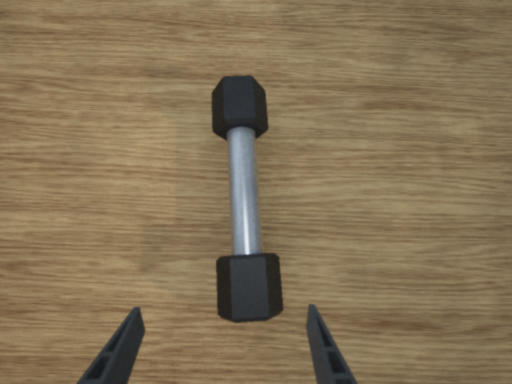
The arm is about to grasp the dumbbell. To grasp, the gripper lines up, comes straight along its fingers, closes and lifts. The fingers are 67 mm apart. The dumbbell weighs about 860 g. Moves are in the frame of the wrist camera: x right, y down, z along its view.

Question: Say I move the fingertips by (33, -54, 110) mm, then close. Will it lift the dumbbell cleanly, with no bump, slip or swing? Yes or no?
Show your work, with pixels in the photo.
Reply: Open fingertips: (240, 188) and (323, 187)
Their height above the table: 20 mm
Way in: a finger hits the dumbbell at (239, 208).
Answer: No

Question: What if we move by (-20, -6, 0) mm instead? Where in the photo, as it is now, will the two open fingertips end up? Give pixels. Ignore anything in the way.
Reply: (93, 304) and (258, 301)

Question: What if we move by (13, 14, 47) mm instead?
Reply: (199, 306) and (315, 304)
